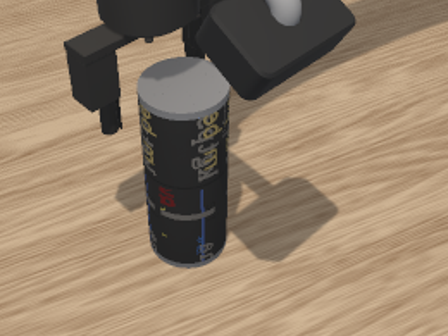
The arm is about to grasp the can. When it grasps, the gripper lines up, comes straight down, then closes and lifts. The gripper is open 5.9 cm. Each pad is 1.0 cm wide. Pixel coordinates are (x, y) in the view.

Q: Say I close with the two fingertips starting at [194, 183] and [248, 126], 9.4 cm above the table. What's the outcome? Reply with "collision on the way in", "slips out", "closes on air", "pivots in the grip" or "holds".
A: slips out
